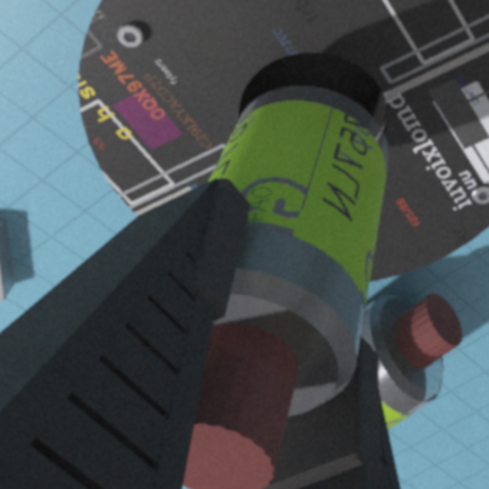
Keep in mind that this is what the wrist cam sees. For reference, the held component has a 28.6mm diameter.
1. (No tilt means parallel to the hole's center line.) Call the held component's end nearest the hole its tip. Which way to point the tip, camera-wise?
Away from the camera.

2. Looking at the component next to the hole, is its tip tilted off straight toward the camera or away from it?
Its tip is tilted off toward the camera.

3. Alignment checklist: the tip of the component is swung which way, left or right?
right

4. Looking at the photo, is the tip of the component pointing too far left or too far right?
It's pointing too far right.

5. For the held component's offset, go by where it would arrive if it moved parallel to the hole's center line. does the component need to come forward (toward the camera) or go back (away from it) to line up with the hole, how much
back, 1.3 mm

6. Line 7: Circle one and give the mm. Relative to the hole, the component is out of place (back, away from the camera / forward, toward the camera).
Forward, toward the camera, 1.3 mm
